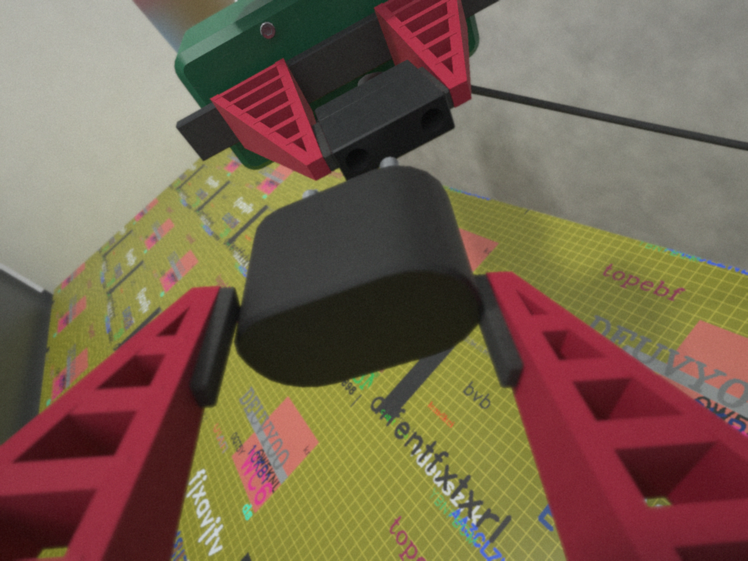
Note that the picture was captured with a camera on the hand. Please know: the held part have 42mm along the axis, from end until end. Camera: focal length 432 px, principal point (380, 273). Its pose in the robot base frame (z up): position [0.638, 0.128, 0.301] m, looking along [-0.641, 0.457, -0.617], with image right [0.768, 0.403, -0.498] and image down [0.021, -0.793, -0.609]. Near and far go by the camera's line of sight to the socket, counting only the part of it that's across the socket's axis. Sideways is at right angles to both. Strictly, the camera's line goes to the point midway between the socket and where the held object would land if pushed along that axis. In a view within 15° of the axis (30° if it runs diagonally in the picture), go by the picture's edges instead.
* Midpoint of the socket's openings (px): (394, 140)
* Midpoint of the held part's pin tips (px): (349, 180)
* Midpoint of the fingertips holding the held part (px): (355, 290)
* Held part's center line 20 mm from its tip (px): (352, 240)
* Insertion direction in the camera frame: [-0.25, -0.63, 0.73]
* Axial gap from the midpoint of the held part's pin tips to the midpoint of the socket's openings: 5.2 mm
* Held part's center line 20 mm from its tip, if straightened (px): (371, 231)
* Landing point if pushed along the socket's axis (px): (345, 170)
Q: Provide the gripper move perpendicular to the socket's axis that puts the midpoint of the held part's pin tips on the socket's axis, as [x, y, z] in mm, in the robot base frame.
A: [9.6, 8.9, -0.8]
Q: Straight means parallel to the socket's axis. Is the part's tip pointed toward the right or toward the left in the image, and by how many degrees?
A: Toward the right, 11°
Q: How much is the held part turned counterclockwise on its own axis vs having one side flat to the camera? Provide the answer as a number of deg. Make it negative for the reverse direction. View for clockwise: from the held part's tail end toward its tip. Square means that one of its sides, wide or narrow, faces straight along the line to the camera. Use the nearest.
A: +23
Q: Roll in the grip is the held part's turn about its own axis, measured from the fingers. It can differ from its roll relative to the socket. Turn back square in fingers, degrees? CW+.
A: +23°
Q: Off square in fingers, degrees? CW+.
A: -23°
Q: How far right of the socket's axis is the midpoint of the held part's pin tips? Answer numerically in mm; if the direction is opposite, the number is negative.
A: -13.1
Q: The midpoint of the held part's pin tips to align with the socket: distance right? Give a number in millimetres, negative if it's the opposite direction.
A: +13.1
